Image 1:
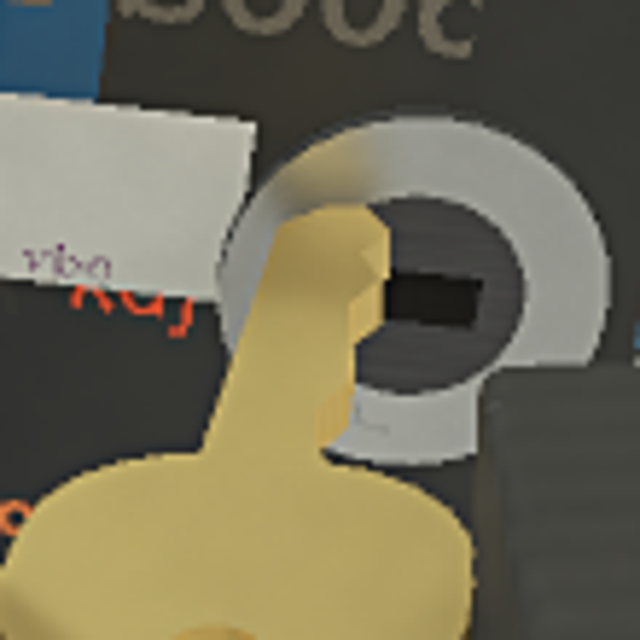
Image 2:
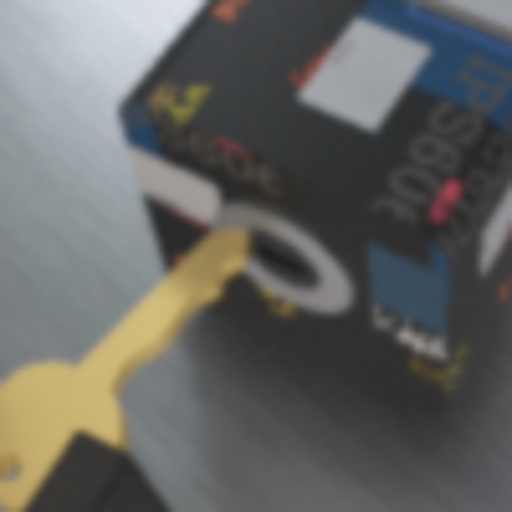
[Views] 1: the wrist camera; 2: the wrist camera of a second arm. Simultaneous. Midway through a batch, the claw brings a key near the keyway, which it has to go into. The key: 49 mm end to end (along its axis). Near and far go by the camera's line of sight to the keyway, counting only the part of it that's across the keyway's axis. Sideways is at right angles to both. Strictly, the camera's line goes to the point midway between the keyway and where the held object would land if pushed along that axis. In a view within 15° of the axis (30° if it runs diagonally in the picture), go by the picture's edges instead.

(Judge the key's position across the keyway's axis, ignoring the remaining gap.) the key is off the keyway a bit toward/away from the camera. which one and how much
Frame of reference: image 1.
toward, 5.6 mm

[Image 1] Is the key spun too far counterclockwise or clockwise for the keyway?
Counterclockwise

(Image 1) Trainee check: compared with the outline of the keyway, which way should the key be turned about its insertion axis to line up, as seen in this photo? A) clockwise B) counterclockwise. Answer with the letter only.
A

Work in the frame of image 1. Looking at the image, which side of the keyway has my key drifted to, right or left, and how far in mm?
Left, 3.2 mm

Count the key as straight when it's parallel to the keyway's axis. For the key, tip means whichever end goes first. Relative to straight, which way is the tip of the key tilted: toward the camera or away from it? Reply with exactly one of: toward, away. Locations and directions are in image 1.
away

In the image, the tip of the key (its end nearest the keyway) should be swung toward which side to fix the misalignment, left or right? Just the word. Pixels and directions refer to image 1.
left
